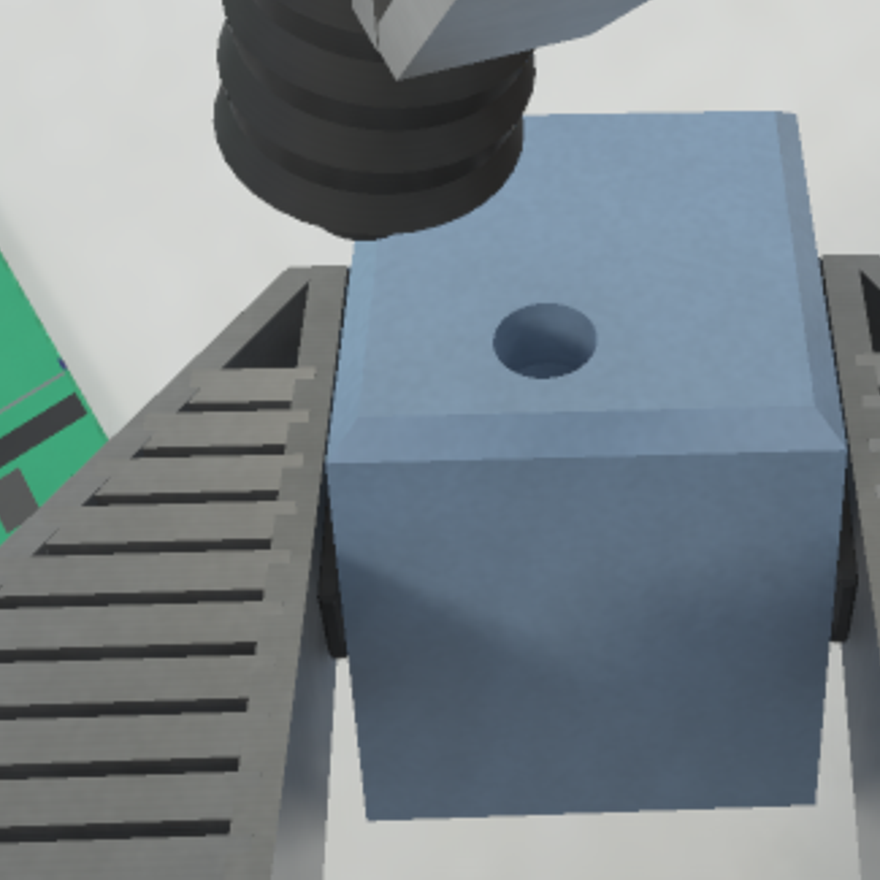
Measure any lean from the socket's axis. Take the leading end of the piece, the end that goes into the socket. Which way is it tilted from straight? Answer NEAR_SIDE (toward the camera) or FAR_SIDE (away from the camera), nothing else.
FAR_SIDE
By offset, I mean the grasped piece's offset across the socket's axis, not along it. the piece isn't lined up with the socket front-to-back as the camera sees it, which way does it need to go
back, away from the camera
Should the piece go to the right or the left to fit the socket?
It should go to the right.
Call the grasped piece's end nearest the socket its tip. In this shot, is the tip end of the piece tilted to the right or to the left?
It's tilted to the left.
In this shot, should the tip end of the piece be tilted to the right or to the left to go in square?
It should be tilted to the right.
